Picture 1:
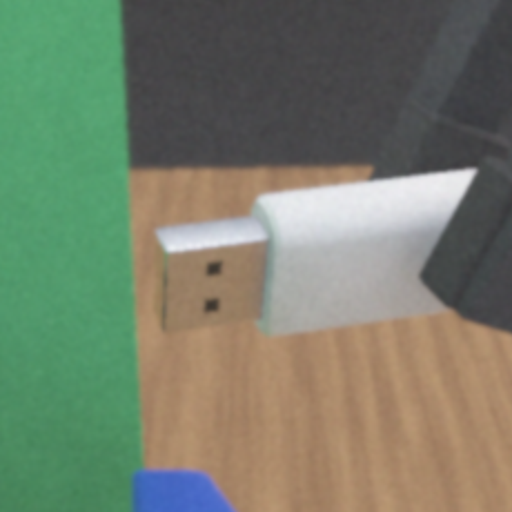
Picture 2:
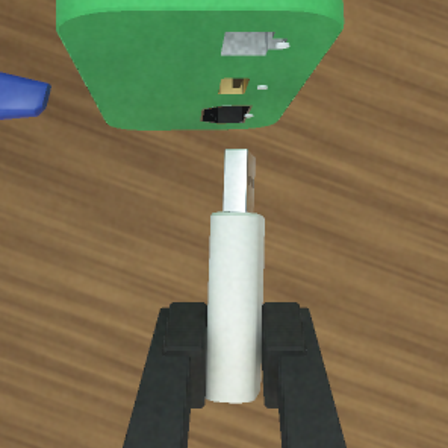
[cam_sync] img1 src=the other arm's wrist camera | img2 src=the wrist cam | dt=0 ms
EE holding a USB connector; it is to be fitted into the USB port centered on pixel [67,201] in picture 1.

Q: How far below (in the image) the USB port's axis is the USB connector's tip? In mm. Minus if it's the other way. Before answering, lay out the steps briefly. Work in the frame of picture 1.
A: Tip at (159, 281), USB port at (67, 201)
Gap along the axis ≈ 10.3 mm
Pushed straight in, it lands at (70, 296)
Its miss has a component of 94.5 px down in the image
Scale that way ≈ 9.19 px/mm
Offset = 94.5 / 9.19 = 10.3 mm
Answer: 10.3
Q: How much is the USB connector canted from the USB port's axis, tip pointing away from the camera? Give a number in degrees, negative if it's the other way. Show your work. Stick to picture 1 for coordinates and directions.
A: Tip at (159, 281)
30 mm back along its center line: (405, 248)
If it were straight, that would be at (399, 239)
The difference has a component of 4.8 px closer to the camera
At about 3.76 px/mm, that's 4.8 / 3.76 = 1.3 mm
Its rear end leans asin(1.3 / 30) = 2° that way, so its tip points farther from the camera
Answer: 2
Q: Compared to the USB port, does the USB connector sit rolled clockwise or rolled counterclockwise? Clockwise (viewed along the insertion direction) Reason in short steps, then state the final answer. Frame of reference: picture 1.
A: Across its tip, its midline runs from (157, 322) to (160, 238)
Matched to the USB port, that would run from (160, 328) to (157, 233)
So it's rolled about 12° counterclockwise
Answer: counterclockwise
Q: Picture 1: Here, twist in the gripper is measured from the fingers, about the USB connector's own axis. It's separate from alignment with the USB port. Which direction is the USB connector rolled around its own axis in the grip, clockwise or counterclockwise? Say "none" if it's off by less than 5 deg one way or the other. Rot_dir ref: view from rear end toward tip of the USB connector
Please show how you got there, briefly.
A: Across its tip, its midline runs from (157, 322) to (160, 238)
Square in the fingers, that would run from (159, 326) to (158, 234)
So it's rolled about 8° counterclockwise
Answer: counterclockwise
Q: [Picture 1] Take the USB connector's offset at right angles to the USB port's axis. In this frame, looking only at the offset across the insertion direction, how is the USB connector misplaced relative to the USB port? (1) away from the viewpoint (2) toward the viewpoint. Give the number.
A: 1
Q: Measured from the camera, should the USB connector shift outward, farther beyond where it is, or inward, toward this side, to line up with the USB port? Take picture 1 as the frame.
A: Inward
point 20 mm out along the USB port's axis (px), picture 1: (243, 174)
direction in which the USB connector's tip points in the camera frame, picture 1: [-0.98, 0.11, -0.18]
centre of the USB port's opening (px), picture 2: (233, 86)
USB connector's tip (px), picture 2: (240, 152)
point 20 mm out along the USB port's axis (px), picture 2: (236, 197)
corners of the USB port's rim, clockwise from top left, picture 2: (221, 78), (250, 78), (244, 93), (217, 94)
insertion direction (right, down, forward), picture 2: [-0.03, -0.99, 0.15]
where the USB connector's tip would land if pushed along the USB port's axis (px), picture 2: (238, 100)
